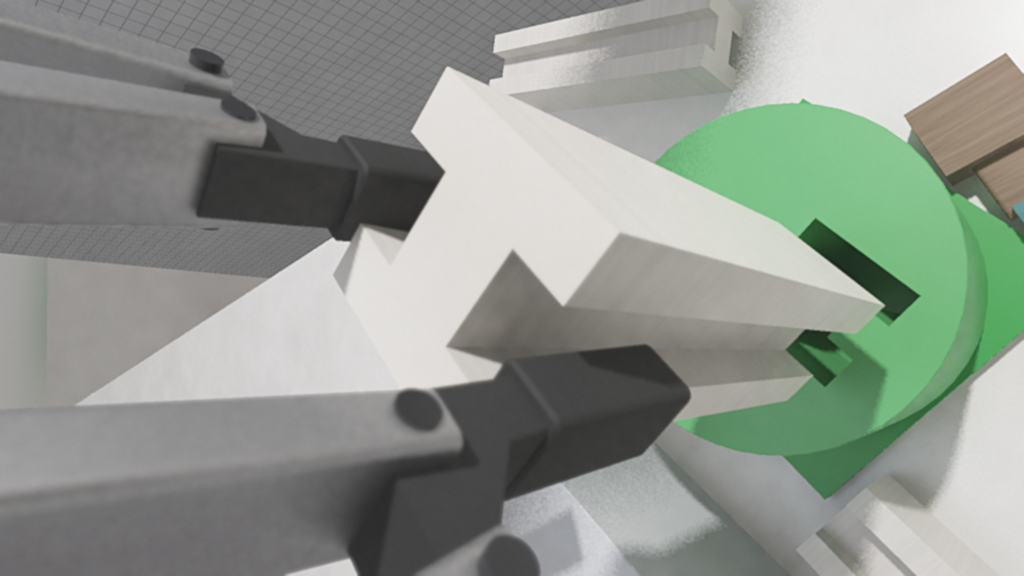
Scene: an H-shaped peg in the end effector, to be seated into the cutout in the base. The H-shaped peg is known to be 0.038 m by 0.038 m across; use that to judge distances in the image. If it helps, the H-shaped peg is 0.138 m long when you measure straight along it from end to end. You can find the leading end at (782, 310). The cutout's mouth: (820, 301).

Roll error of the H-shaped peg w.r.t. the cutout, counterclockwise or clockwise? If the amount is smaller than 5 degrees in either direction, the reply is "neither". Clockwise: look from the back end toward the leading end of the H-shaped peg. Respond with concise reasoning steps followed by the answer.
Across its leading end, its midline runs from (740, 355) to (828, 261)
Matched to the cutout, that would run from (740, 355) to (828, 261)
So it's rolled about 0°
Answer: neither
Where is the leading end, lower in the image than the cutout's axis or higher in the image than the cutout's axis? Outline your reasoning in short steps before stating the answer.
Leading end at (782, 310), cutout at (820, 301)
Gap along the axis ≈ 27.6 mm
Pushed straight in, it lands at (809, 314)
Its miss has a component of 14.9 px toward the bottom of the picture
Scale that way ≈ 3.0 px/mm
Offset = 14.9 / 3.0 = 5.0 mm
Answer: Lower
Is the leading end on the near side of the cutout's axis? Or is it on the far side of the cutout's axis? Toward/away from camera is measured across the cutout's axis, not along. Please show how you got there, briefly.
Leading end at (782, 310), cutout at (820, 301)
Gap along the axis ≈ 27.6 mm
Pushed straight in, it lands at (809, 314)
Its miss has a component of 7.3 px to the far side
Scale that way ≈ 3.21 px/mm
Offset = 7.3 / 3.21 = 2.3 mm
Answer: Far side
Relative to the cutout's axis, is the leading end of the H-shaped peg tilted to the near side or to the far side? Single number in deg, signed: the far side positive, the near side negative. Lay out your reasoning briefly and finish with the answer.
Leading end at (782, 310)
50 mm back along its center line: (715, 299)
If it were straight, that would be at (715, 299)
The difference has a component of 0.0 px to the far side
At about 4.0 px/mm, that's 0.0 / 4.0 = 0.0 mm
Its back end leans asin(0.0 / 50) = 0° that way
Answer: 0
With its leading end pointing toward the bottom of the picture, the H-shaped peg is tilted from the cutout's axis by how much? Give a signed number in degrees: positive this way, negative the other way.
0
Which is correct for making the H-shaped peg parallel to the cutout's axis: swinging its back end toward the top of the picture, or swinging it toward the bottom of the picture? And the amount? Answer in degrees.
0 degrees
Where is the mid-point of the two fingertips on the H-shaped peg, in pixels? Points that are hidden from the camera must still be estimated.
(547, 290)
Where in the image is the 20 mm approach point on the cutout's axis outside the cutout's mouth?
(801, 297)
